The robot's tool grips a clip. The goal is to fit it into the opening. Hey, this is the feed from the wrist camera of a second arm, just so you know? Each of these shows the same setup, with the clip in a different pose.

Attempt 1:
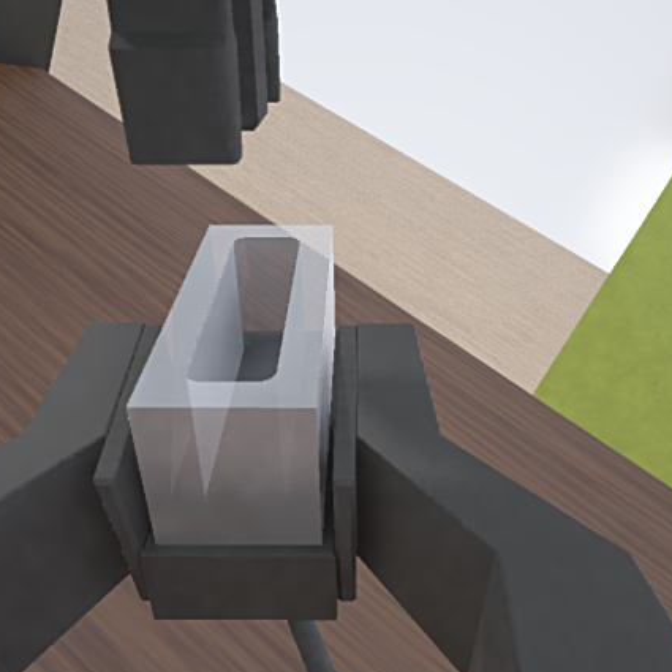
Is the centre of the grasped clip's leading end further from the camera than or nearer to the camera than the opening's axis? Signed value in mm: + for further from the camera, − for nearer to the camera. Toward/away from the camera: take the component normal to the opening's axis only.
-10.4
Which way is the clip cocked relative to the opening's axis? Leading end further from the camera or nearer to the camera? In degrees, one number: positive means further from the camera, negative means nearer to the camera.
-4.3
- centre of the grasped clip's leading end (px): (220,124)
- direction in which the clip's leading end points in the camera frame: [0.00, 0.87, 0.49]

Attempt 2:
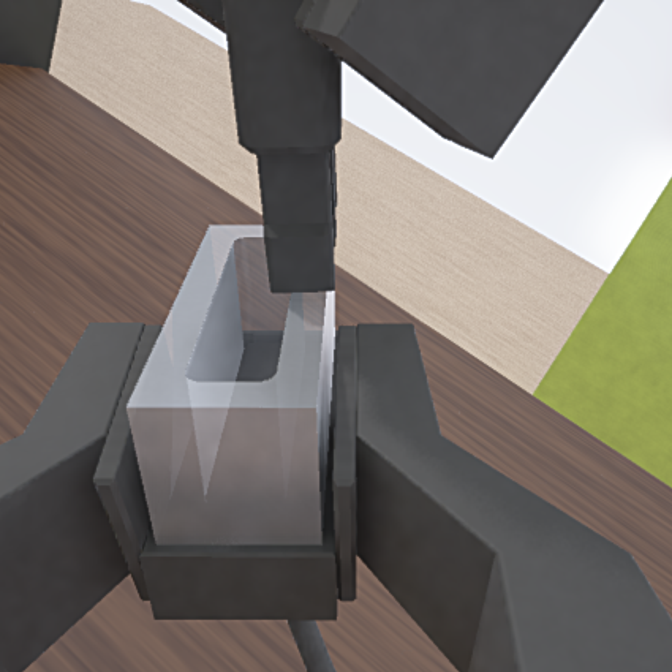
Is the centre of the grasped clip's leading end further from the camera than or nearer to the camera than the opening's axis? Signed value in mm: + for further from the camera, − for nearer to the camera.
15.0
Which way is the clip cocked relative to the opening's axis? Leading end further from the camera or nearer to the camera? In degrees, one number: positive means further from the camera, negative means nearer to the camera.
-0.3
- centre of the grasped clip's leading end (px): (308,240)
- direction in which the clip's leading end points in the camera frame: [0.03, 0.83, 0.55]

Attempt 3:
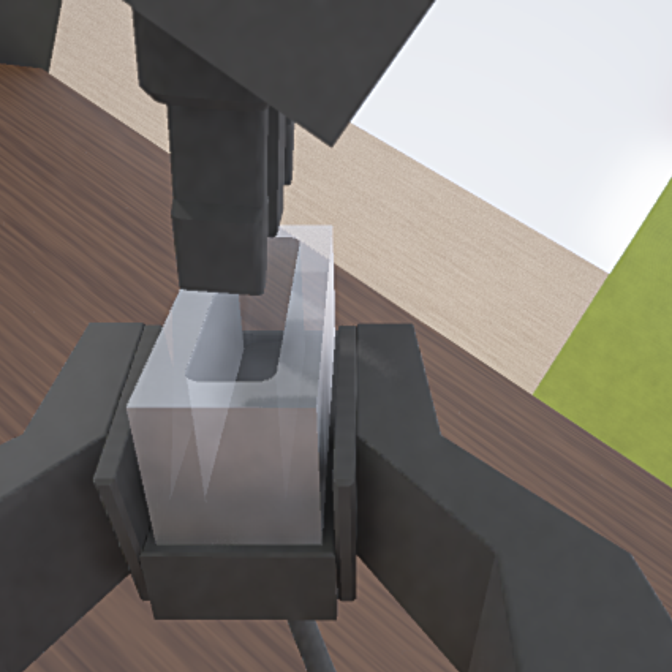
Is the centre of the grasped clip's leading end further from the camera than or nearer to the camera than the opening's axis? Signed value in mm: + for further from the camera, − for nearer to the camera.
-2.3
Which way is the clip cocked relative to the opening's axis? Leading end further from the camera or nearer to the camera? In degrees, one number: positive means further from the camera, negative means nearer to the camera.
2.4
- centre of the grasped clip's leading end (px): (244,223)
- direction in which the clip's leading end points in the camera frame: [-0.08, 0.81, 0.58]

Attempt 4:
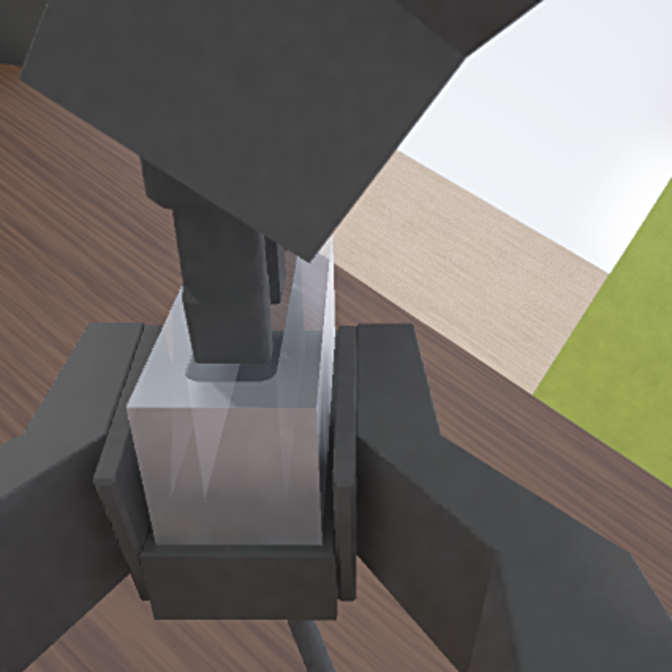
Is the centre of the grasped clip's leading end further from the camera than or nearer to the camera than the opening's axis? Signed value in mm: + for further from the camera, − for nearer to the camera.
0.0
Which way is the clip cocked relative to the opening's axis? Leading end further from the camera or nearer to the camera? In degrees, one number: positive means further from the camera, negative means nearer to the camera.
0.0
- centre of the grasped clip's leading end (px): (251,292)
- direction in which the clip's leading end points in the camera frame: [0.00, 0.83, 0.55]

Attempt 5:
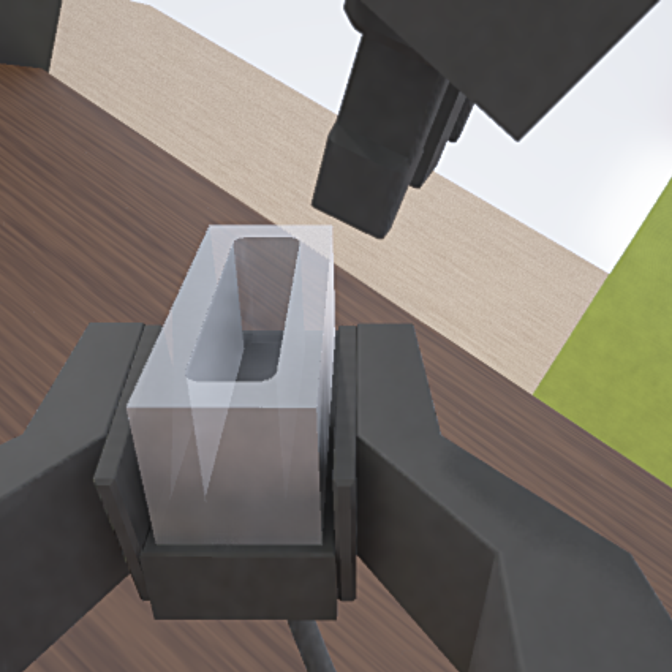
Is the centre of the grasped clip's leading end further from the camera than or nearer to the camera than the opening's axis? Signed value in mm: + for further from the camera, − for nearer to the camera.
1.5
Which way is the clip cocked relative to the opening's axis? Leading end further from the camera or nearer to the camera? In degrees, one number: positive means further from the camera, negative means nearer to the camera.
11.0
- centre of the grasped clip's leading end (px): (395,165)
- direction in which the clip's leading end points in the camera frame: [-0.30, 0.69, 0.66]

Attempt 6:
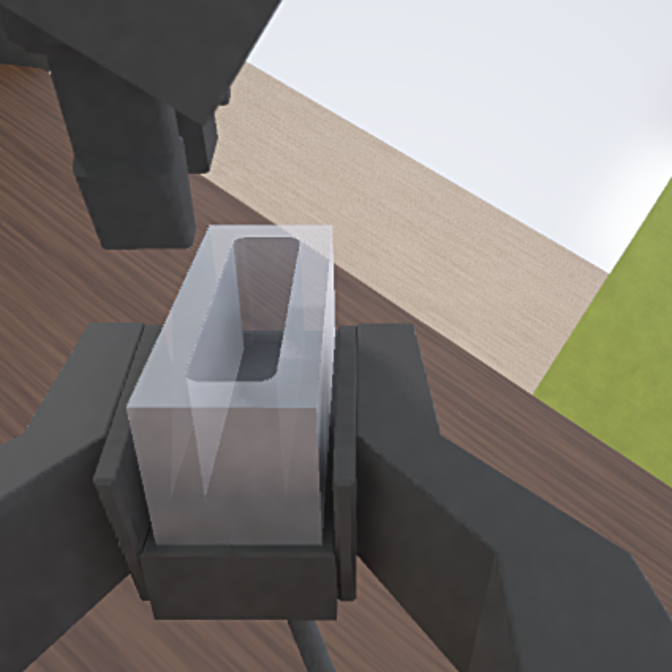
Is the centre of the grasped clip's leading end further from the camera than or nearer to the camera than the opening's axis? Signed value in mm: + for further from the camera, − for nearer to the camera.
-3.7
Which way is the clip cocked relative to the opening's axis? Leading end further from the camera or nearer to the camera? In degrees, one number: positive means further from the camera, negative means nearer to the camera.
10.6
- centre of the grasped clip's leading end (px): (175,159)
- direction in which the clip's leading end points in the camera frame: [0.00, 0.71, 0.70]

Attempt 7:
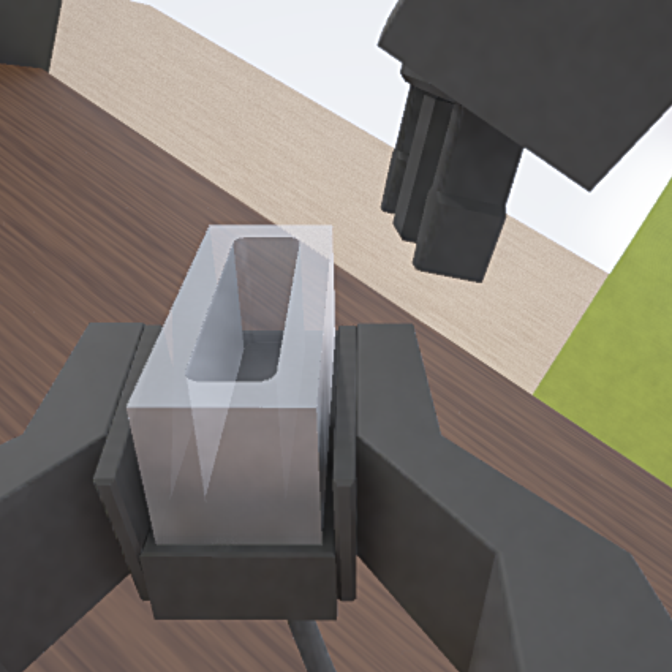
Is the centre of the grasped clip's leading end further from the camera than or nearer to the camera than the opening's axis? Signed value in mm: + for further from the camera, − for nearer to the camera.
9.2
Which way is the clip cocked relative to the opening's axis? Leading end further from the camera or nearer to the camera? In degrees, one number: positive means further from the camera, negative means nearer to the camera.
-9.0
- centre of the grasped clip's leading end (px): (424,239)
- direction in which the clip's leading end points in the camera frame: [-0.23, 0.89, 0.40]

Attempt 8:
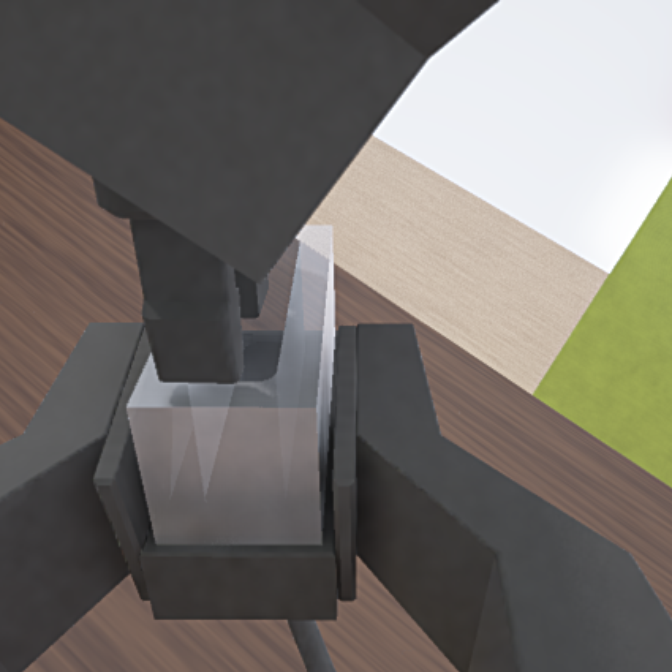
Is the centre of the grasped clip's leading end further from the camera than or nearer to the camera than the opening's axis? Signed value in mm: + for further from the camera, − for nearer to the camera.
-5.0
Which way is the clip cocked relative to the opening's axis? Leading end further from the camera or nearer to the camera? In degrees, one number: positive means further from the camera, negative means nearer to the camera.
0.0
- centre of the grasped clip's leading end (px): (230,304)
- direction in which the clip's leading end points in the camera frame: [0.00, 0.83, 0.55]
